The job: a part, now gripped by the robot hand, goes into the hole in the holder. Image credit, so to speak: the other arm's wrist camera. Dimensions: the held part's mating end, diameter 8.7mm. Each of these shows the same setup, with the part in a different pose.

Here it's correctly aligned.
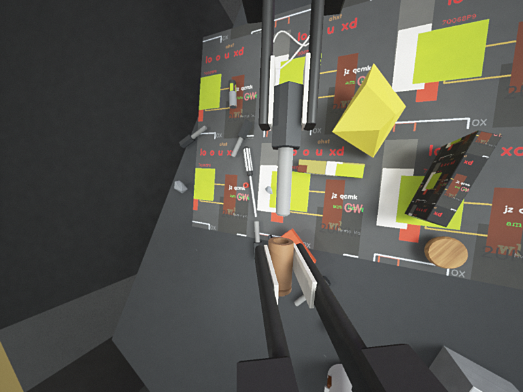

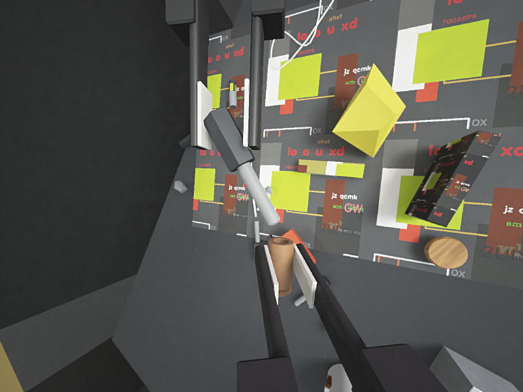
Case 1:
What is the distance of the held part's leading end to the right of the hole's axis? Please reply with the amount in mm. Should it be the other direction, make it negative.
-4.4
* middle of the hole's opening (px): (281, 240)
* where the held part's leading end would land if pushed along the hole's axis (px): (273, 240)

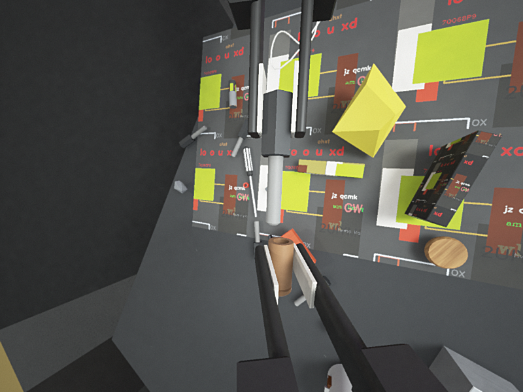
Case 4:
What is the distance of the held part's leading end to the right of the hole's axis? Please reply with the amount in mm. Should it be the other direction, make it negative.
-5.5
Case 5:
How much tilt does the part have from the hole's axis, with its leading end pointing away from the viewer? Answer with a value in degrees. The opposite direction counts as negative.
0
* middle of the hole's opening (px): (281, 240)
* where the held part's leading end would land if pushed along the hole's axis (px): (272, 241)

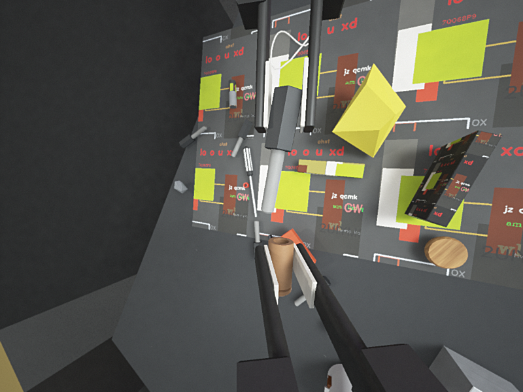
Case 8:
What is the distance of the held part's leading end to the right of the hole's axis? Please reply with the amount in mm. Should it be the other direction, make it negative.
-9.8
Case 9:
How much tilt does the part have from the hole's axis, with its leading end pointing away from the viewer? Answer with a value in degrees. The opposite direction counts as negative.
+5
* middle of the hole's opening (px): (281, 240)
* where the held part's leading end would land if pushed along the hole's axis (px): (265, 236)

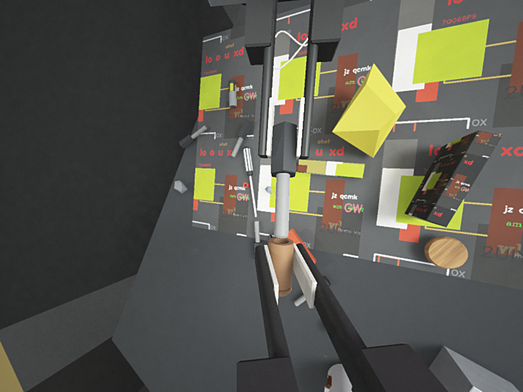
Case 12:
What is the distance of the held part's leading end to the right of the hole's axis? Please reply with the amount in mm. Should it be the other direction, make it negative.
-0.2
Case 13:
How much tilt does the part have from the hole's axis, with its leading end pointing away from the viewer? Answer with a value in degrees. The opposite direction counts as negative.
-17
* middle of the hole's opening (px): (281, 240)
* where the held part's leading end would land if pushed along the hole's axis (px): (280, 241)

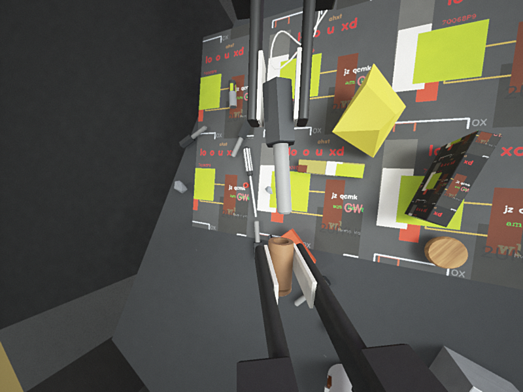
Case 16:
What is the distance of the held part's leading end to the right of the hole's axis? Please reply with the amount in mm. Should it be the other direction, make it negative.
+1.1
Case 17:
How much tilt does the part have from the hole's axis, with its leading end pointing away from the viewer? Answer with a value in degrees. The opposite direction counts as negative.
-2
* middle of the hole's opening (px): (281, 240)
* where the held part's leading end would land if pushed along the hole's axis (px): (282, 243)

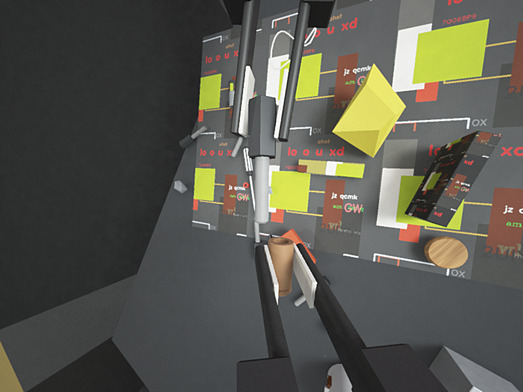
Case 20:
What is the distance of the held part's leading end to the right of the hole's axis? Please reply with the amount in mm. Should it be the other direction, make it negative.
-12.6
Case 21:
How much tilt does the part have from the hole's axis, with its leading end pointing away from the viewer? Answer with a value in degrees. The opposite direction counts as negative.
-3
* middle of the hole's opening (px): (281, 240)
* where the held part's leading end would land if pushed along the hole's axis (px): (260, 239)
